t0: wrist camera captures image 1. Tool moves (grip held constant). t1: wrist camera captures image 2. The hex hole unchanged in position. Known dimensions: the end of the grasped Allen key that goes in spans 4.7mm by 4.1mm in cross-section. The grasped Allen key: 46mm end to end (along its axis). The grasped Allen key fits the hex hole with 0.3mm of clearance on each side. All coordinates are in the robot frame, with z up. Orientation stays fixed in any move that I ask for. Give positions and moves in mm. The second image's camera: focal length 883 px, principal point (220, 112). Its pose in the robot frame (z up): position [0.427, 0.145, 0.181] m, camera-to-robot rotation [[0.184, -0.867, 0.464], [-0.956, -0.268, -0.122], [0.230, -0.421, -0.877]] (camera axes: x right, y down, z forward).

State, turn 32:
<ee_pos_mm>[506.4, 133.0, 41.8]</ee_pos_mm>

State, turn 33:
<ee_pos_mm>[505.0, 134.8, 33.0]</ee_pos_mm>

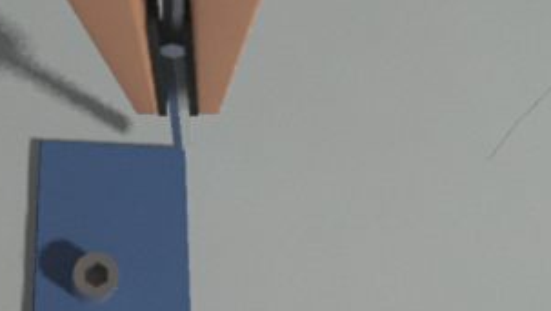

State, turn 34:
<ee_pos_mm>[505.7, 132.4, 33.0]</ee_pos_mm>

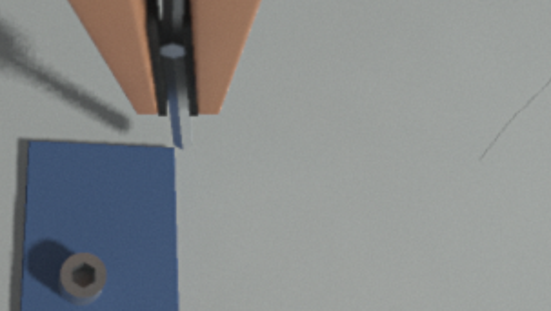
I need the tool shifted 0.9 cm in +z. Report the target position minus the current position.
[0.0, 0.0, 9.0]
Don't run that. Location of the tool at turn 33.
[505.0, 134.8, 33.0]
